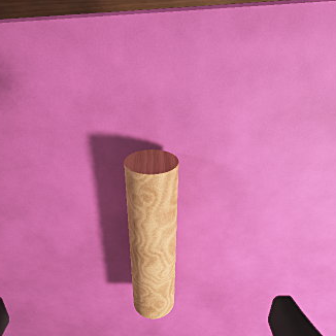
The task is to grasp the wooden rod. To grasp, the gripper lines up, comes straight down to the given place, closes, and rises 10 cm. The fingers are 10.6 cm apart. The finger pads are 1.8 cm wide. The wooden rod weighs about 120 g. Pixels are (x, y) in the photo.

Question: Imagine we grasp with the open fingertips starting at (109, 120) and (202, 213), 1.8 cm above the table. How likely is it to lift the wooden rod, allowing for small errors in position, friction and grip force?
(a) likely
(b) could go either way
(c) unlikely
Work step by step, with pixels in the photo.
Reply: Way in: clear.
The fingers overlap it by 2.2 cm from their tips.
They meet a corner or a slope.
That's too steep for friction to hold.
Answer: c
